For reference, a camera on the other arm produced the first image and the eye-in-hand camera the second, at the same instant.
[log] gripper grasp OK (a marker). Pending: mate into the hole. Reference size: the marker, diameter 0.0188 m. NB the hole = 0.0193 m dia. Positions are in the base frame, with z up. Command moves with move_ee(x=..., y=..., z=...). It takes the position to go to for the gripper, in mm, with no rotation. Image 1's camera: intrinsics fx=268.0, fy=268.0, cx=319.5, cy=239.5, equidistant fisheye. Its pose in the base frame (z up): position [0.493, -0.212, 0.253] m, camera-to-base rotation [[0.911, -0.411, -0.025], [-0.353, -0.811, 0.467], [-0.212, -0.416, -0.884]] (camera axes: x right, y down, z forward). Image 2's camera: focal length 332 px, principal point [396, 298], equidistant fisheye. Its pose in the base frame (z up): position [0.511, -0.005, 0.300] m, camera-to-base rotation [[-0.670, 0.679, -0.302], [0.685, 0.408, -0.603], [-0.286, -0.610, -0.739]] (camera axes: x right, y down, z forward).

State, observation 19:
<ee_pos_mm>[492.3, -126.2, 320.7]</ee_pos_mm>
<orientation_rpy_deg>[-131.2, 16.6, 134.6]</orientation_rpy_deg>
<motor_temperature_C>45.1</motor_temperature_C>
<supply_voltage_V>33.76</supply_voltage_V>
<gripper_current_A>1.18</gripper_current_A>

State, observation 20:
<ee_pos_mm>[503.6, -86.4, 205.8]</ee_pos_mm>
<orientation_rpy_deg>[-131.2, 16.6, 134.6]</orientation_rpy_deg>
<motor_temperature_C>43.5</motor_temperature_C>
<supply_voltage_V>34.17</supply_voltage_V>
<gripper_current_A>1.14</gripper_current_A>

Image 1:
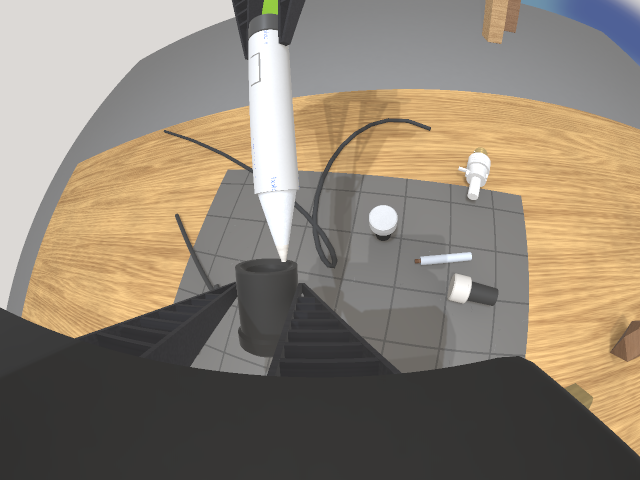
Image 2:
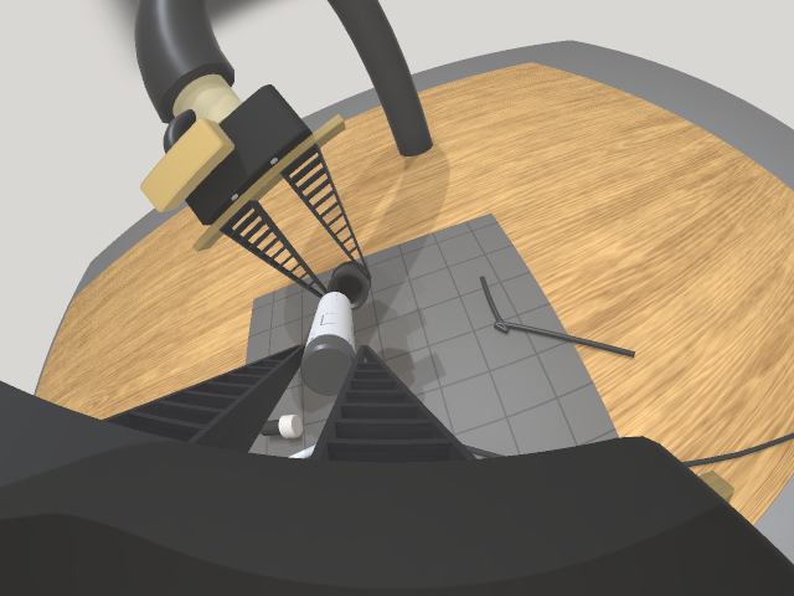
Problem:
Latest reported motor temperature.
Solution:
43.5 C
